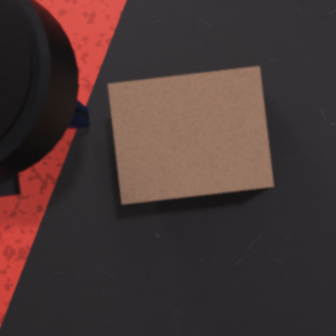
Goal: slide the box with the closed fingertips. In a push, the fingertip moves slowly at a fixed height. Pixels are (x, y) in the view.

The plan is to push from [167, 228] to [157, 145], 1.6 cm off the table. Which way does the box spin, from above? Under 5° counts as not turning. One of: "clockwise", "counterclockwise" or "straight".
clockwise
